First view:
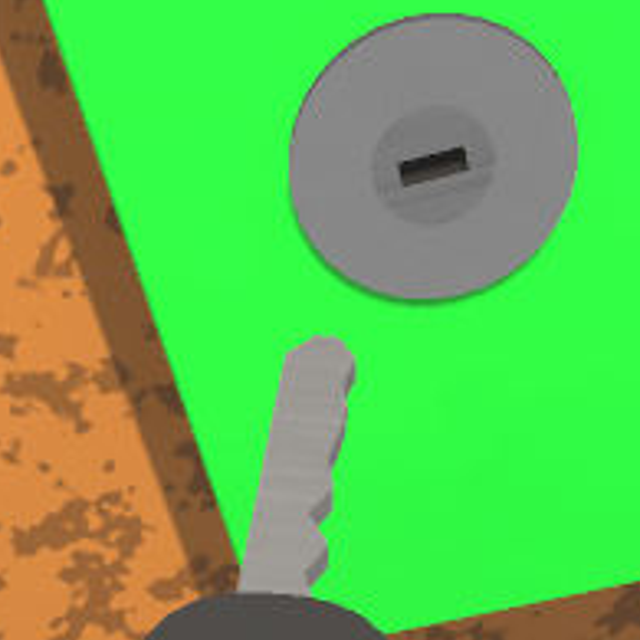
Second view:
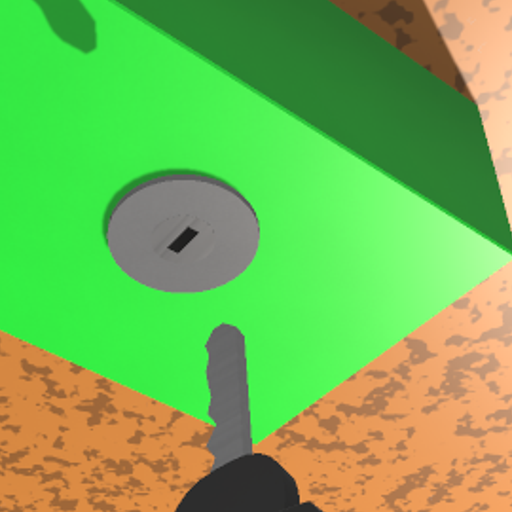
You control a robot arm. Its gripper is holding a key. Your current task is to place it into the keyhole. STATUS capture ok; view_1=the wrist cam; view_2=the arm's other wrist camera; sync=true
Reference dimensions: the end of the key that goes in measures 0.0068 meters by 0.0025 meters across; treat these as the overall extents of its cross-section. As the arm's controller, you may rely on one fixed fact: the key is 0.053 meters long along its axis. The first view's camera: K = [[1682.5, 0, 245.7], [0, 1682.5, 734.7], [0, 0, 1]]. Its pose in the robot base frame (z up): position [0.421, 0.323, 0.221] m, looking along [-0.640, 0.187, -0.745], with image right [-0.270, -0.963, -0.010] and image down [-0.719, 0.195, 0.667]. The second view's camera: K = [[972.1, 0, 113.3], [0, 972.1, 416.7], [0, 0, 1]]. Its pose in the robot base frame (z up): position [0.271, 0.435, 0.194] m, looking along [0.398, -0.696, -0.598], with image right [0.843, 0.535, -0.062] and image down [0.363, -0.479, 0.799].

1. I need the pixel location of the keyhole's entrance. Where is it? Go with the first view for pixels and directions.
[433, 166]
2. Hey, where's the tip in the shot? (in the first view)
[326, 347]
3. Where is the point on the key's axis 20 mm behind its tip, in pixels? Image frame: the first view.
[300, 493]
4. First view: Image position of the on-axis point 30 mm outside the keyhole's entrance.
[457, 304]
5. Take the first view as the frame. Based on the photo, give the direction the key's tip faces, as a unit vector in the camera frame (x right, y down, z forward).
[0.14, -0.76, 0.64]
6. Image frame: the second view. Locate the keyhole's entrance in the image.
[183, 240]
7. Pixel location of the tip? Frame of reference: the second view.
[222, 330]
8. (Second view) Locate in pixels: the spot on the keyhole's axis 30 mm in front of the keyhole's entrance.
[179, 355]
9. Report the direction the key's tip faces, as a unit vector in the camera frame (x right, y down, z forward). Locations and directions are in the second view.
[0.06, -0.67, 0.74]
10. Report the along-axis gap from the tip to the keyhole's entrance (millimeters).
32.6
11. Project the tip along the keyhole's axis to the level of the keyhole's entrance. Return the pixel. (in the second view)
[221, 201]
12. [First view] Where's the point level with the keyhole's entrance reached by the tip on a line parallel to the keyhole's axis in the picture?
[318, 193]
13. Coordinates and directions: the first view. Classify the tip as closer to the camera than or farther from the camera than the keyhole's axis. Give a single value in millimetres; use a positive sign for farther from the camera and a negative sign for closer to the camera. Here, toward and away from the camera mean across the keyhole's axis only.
1.1
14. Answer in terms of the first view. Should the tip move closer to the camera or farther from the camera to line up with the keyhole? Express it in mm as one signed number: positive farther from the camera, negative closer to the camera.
-1.1
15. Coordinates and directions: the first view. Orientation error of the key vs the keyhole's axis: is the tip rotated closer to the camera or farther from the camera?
Closer
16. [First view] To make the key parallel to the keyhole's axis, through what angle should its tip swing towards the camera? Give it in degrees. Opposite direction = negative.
-7
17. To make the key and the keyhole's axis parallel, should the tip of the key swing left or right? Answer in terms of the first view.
Left
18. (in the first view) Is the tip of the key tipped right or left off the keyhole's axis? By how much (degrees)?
9 degrees right
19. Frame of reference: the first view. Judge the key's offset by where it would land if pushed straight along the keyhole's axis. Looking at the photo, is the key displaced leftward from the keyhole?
Yes
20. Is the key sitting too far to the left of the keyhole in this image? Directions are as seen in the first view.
Yes
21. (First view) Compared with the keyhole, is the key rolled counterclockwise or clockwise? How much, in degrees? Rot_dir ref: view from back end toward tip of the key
15 degrees clockwise
